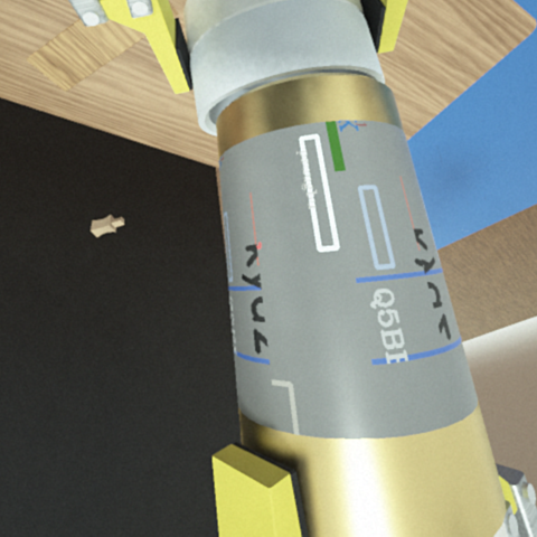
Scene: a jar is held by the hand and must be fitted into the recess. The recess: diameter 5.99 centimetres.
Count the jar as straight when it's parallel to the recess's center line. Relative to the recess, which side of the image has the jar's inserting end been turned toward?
Right
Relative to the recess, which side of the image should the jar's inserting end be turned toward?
Left
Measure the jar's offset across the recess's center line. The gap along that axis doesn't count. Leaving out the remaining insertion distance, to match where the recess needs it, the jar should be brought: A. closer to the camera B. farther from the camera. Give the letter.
B
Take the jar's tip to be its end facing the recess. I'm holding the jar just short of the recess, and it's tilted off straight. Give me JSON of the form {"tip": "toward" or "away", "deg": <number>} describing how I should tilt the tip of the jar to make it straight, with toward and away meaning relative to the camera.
{"tip": "toward", "deg": 4}
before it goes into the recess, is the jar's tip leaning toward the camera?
no
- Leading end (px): [301, 112]
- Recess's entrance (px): [289, 109]
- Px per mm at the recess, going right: 2.7
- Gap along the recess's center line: 5.7 mm
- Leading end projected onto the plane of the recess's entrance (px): [297, 97]
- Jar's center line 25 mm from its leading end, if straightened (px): [318, 185]
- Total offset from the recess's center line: 11.5 mm
